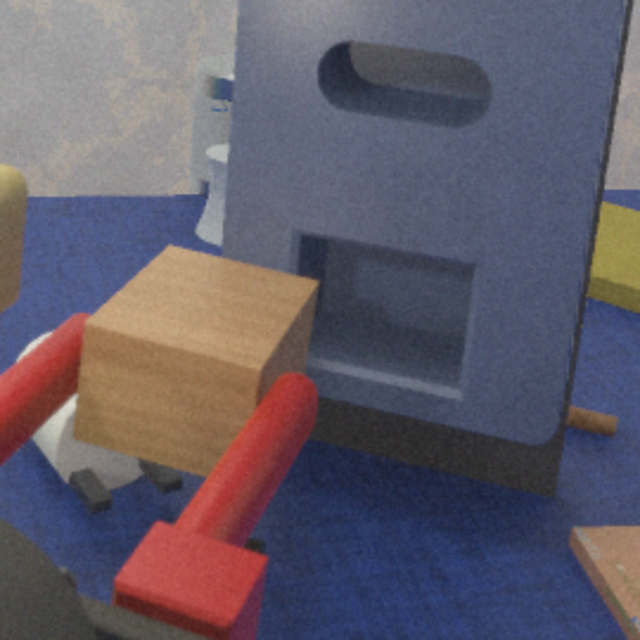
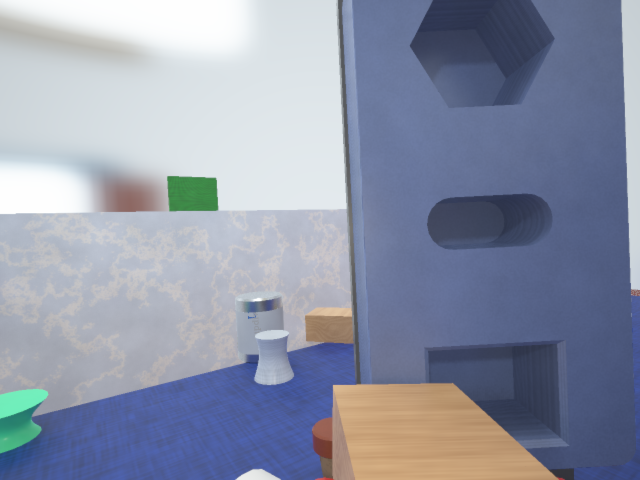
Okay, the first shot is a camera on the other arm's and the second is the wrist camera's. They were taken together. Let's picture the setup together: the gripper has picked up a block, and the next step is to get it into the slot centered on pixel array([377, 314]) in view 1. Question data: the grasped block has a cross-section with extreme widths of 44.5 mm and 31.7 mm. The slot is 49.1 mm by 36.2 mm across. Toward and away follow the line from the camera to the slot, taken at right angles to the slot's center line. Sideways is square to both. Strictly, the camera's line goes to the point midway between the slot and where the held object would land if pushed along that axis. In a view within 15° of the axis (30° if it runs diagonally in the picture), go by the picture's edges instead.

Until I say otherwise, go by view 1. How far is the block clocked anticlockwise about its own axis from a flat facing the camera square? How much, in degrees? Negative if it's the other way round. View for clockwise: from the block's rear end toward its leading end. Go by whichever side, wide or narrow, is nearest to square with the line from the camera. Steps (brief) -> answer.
Across its leading end, its midline runs from [163, 295] to [310, 332]
Square to the camera, that would run from [175, 264] to [296, 363]
So it's rolled about 28° anticlockwise
Answer: 28
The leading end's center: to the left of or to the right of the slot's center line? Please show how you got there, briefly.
Leading end at [236, 313], slot at [377, 314]
Gap along the axis ≈ 2.9 mm
Pushed straight in, it lands at [239, 310]
Its miss has a component of 139.1 px to the left
Scale that way ≈ 3.43 px/mm
Offset = 139.1 / 3.43 = 40.6 mm
Answer: Left
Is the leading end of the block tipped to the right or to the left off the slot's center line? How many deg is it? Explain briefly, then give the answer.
Leading end at [236, 313]
50 mm back along its center line: [176, 388]
If it were straight, that would be at [166, 391]
The difference has a component of 9.8 px to the right
At about 3.8 px/mm, that's 9.8 / 3.8 = 2.6 mm
Its rear end leans asin(2.6 / 50) = 3° that way, so its leading end points to the left
Answer: Left, 3 degrees
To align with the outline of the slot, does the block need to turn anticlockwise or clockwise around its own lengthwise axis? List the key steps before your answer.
Across its leading end, its midline runs from [163, 295] to [310, 332]
Matched to the slot, that would run from [162, 299] to [311, 328]
So it's rolled about 3° clockwise
Answer: Anticlockwise
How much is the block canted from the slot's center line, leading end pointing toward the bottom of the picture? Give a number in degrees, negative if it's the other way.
1
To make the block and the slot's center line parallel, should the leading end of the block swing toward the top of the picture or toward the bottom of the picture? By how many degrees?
Up, 1 degree
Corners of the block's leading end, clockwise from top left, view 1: [169, 244], [319, 280], [302, 383], [156, 345]
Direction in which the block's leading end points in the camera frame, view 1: [0.27, -0.21, 0.94]
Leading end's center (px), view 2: [393, 427]
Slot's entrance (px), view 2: [497, 397]
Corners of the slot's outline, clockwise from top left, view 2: [429, 352], [560, 345], [564, 441], [434, 448]
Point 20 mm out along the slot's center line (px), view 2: [528, 425]
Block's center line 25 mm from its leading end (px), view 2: [414, 469]
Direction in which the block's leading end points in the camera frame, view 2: [-0.06, 0.01, 1.00]
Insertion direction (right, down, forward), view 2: [-0.01, -0.02, 1.00]
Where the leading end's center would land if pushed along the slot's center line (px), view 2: [391, 423]
